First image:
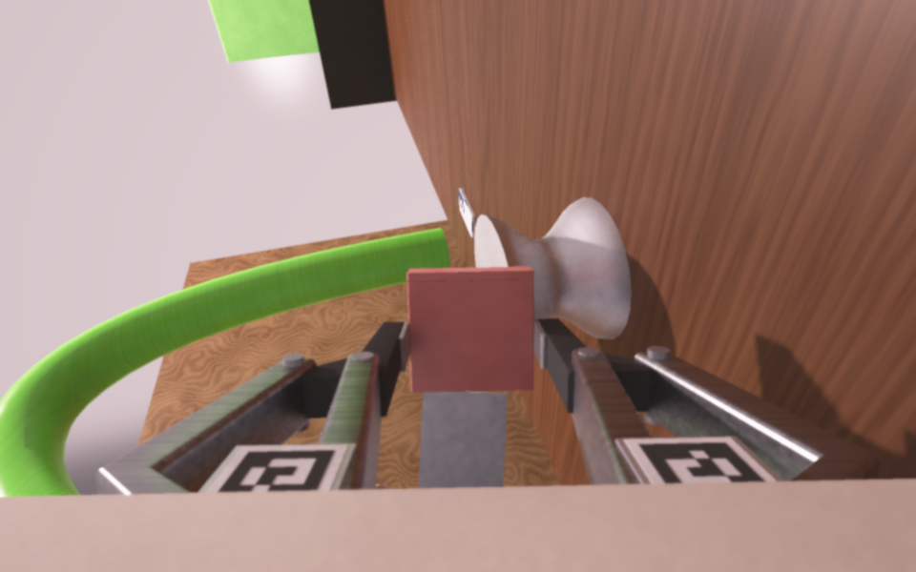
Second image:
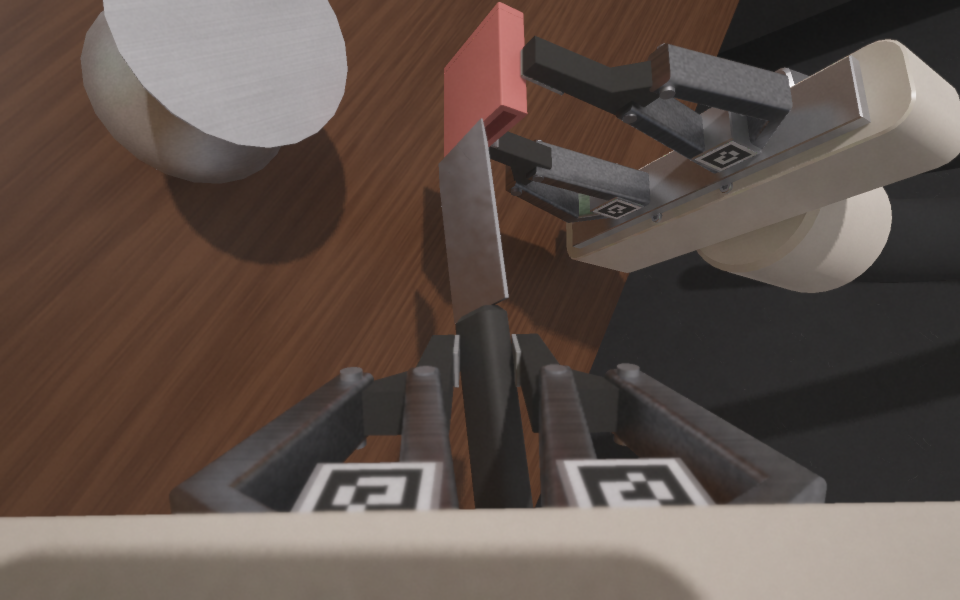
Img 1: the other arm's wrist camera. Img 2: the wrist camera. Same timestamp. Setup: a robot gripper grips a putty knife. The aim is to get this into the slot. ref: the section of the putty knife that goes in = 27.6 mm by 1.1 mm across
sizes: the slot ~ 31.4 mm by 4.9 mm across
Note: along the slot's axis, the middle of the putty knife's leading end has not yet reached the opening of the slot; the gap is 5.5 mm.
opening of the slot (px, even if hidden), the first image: (471, 385)
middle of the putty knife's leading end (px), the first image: (465, 391)
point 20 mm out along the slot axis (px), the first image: (473, 447)
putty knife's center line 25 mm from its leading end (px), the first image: (461, 466)
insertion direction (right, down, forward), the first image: [-0.02, -0.99, -0.16]
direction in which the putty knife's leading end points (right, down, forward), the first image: [0.05, -1.00, -0.08]
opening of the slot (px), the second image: (482, 137)
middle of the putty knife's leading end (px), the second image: (459, 142)
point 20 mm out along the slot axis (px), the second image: (483, 195)
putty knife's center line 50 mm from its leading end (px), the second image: (478, 300)
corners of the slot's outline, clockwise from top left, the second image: (452, 157), (503, 110), (517, 115), (464, 160)
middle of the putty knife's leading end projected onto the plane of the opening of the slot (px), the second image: (459, 126)
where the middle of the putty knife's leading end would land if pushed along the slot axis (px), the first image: (465, 375)
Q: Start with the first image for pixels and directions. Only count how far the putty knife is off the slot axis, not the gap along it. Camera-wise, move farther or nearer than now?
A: Nearer
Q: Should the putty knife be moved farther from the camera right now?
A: No
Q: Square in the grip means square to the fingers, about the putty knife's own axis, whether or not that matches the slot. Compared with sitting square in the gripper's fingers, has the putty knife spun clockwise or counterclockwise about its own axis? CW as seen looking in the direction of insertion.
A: clockwise
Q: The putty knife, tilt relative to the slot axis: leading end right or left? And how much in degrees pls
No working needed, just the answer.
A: right, 4°
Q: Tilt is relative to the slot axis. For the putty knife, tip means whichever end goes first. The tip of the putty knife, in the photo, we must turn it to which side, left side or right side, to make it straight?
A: left
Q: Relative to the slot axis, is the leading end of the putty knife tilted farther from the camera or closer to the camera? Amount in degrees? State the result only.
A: farther, 5°
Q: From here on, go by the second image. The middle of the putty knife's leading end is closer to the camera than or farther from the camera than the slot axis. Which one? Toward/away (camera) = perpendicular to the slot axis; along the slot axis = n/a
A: closer
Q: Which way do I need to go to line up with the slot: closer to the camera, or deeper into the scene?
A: Deeper into the scene.
